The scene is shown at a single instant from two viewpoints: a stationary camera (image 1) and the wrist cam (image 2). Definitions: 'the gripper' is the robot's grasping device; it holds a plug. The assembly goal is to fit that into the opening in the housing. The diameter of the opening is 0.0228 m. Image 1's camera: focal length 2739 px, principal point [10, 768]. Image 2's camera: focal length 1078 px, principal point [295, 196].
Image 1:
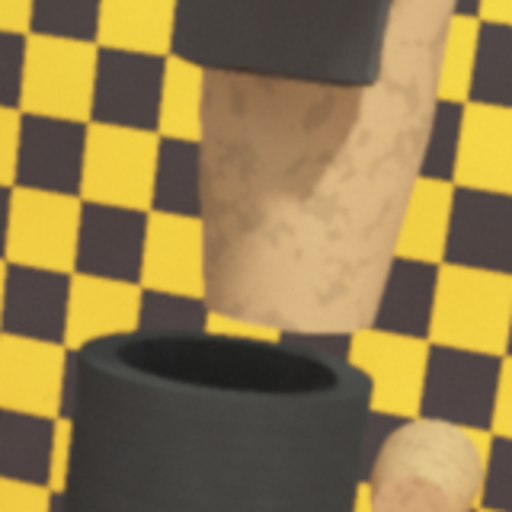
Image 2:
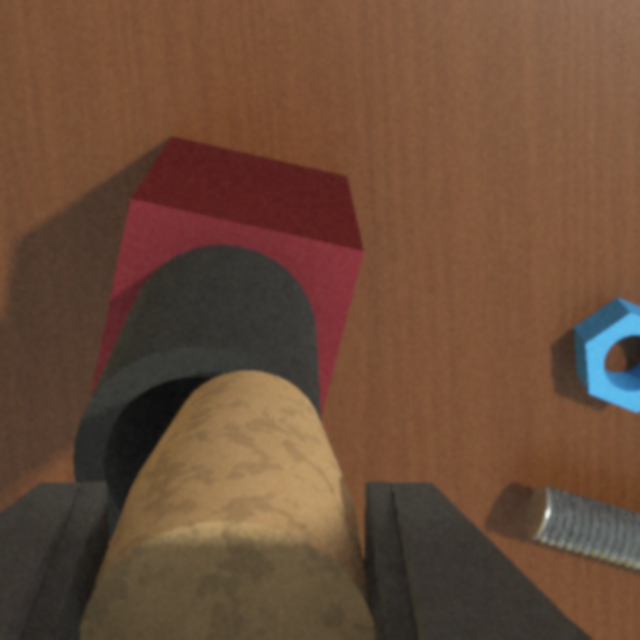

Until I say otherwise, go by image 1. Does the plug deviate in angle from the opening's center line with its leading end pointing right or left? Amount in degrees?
0°
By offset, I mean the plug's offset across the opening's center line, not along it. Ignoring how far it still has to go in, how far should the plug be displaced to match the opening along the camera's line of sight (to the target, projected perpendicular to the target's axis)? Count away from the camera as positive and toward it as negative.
+7.7 mm
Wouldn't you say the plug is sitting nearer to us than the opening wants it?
Yes
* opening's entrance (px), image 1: [226, 364]
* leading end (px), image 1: [287, 312]
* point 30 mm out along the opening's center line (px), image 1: [265, 62]
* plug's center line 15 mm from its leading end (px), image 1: [308, 157]
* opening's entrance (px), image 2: [198, 465]
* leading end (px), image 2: [248, 440]
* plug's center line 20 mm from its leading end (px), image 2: [239, 535]
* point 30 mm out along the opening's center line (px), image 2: [170, 616]
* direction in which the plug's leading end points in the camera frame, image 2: [0.00, -0.23, 0.97]
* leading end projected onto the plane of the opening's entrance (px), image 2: [251, 411]
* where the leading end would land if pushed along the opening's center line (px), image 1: [277, 388]
